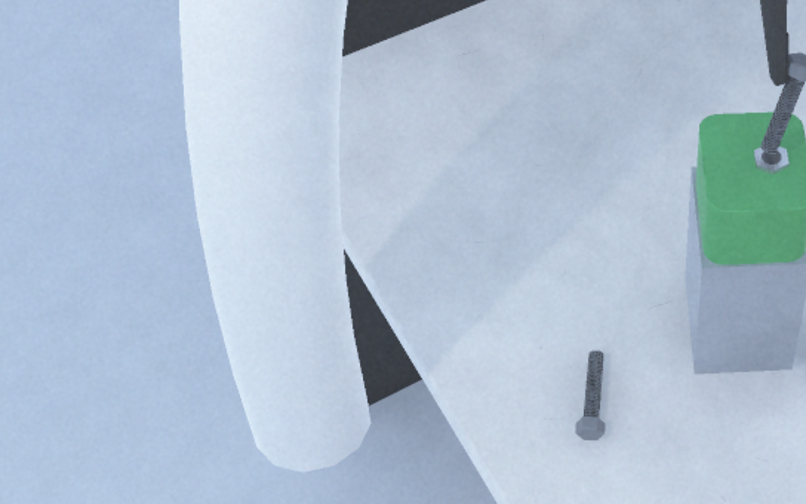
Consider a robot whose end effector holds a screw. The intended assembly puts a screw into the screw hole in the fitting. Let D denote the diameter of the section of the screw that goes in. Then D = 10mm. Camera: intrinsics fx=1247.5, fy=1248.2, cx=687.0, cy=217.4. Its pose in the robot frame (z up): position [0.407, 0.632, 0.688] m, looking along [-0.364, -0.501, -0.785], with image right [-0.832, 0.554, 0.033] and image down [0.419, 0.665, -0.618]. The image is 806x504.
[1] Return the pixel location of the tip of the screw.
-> (768, 149)
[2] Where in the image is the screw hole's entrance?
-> (771, 156)
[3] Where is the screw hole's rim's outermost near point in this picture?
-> (770, 164)
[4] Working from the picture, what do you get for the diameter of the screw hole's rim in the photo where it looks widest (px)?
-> 20 px
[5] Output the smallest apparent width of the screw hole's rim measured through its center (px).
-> 15 px
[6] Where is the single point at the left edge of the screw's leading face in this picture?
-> (760, 146)
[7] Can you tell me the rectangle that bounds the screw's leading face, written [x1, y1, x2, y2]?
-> [760, 144, 776, 154]
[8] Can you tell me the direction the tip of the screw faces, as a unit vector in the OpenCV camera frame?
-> [-0.29, 0.78, 0.55]
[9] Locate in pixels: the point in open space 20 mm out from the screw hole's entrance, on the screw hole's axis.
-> (774, 132)
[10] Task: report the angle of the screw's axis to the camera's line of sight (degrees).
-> 61°
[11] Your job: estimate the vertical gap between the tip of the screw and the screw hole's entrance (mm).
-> 4.9 mm
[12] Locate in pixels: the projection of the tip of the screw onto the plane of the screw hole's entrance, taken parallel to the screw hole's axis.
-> (767, 155)
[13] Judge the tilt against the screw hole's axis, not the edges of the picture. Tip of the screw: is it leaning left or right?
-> Left.
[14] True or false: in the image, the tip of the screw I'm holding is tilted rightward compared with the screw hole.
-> False
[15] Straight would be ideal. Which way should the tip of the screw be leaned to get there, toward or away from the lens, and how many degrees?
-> Away from the lens, 18°
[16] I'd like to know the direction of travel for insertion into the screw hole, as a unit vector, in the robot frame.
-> [0.00, 0.00, -1.00]
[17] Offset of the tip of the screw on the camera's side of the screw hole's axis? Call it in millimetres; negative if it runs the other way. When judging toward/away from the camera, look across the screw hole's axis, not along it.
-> -1.0
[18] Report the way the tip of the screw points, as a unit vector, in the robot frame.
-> [0.36, 0.09, -0.93]
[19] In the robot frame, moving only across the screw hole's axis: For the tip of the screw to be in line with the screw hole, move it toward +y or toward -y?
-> +y
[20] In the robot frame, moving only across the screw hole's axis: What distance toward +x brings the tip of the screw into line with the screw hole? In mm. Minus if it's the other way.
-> -1.0
